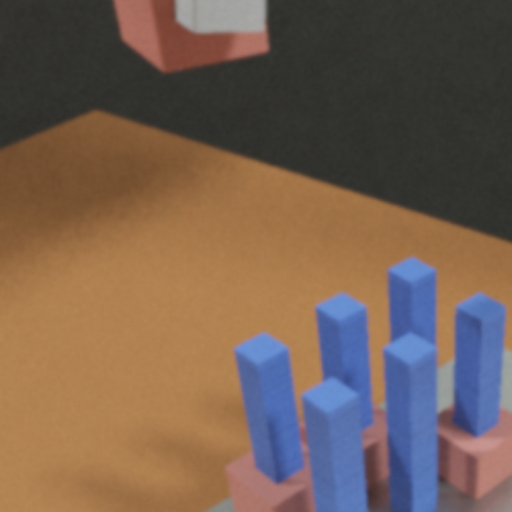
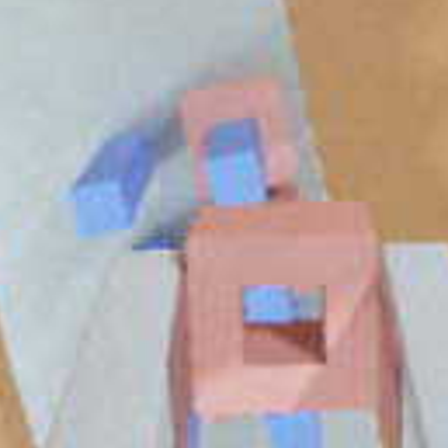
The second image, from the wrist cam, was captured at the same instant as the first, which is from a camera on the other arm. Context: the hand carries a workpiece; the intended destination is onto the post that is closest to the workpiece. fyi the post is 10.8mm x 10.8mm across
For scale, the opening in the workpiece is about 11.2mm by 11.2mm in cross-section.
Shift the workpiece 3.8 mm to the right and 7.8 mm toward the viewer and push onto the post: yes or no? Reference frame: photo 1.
No. Roll the workpiece 11 deg anticlockwise, as seen from its tail end. Then make that move, and push it straight on.
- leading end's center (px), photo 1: [195, 45]
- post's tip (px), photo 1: [261, 348]
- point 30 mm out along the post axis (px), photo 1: [245, 252]
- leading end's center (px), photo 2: [282, 284]
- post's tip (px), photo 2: [234, 181]
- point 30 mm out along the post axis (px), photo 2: [231, 214]
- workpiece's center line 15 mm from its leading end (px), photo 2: [283, 317]
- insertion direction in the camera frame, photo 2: [-0.07, -0.16, 0.98]
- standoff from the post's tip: 78.4 mm
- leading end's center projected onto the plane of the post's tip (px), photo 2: [276, 176]
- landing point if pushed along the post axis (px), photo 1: [244, 334]
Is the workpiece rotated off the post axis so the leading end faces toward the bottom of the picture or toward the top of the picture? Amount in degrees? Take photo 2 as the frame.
0 deg
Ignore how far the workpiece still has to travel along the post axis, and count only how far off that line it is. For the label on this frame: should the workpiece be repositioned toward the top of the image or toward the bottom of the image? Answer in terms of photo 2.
Bottom
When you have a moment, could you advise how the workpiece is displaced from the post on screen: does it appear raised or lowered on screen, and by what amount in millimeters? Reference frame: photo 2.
Raised, 0.9 mm
